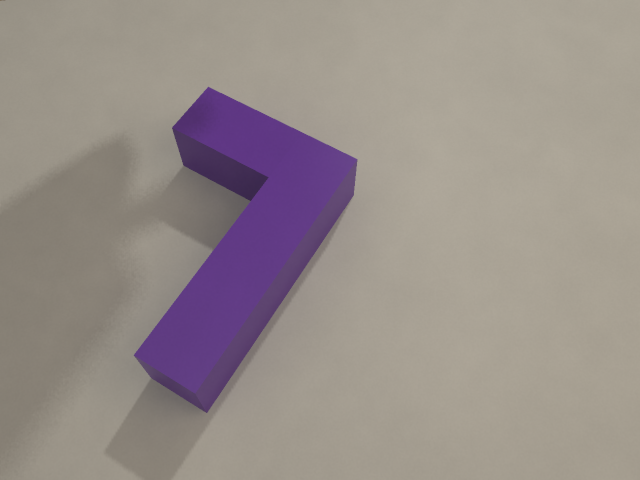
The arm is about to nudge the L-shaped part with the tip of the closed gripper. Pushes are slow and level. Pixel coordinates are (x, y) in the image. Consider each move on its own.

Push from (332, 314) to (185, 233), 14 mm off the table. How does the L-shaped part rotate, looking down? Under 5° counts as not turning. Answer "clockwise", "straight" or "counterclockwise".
clockwise

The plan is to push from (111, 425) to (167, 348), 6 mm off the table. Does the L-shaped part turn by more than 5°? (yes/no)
no

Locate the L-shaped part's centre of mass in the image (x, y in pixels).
(252, 228)
